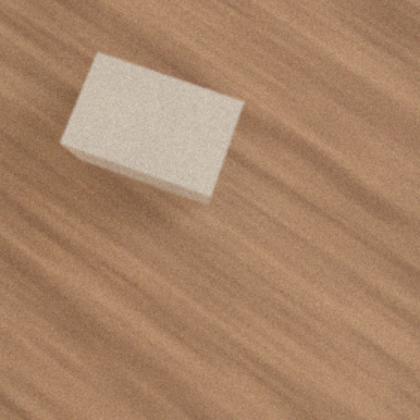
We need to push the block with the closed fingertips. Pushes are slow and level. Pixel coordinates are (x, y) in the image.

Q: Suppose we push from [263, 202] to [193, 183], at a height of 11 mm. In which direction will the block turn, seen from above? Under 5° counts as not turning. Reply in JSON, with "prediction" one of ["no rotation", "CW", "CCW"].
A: {"prediction": "CW"}
